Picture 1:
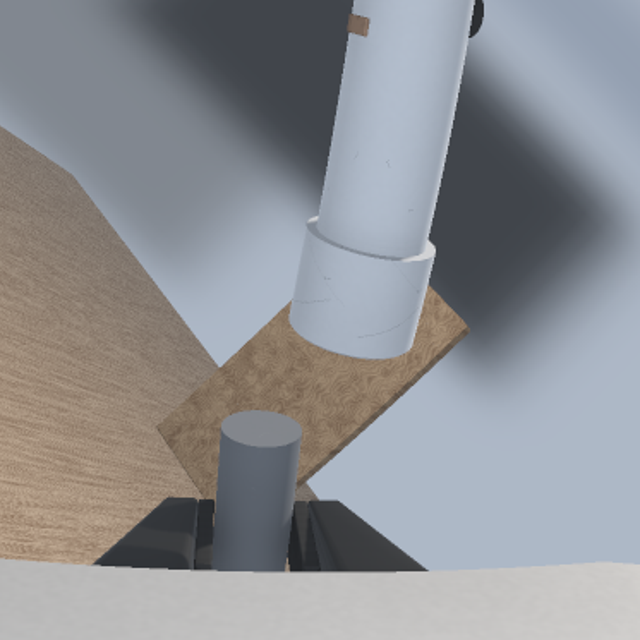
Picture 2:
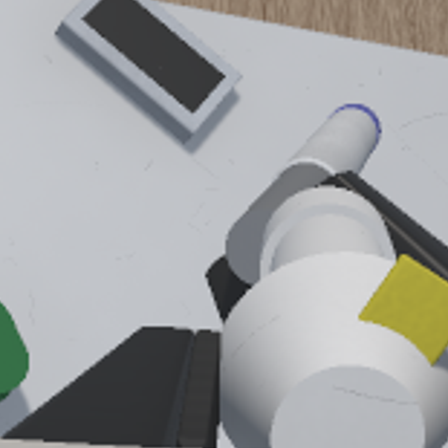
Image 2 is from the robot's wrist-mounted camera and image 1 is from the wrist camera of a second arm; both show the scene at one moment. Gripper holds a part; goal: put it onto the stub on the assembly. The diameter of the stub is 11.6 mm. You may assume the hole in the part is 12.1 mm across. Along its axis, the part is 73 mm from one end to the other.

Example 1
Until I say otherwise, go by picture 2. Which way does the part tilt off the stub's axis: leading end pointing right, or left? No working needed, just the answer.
Left
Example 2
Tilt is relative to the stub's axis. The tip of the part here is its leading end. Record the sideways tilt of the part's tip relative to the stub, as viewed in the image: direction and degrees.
Left, 8°
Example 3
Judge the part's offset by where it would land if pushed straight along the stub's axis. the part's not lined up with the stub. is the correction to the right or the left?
to the left
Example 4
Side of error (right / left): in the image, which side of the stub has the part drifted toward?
Right
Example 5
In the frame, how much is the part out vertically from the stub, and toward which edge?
4 mm, toward the top edge
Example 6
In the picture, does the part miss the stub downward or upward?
It misses upward in the picture.
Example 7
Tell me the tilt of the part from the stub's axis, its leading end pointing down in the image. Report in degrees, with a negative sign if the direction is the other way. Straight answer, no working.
-1
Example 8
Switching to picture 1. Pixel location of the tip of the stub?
[261, 427]
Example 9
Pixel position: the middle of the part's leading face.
[350, 330]
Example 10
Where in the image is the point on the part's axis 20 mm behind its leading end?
[382, 183]
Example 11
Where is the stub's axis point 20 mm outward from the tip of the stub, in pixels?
[272, 293]
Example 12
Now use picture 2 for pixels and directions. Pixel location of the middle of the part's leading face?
[325, 248]
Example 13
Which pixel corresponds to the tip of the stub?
[264, 248]
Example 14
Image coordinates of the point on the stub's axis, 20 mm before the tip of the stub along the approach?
[242, 278]
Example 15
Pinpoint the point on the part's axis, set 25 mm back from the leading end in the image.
[331, 294]
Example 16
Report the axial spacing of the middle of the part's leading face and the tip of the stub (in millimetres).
17
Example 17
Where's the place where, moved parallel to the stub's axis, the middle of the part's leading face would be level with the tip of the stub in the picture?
[337, 226]
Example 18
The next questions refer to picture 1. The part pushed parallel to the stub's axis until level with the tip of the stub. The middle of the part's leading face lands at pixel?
[337, 442]
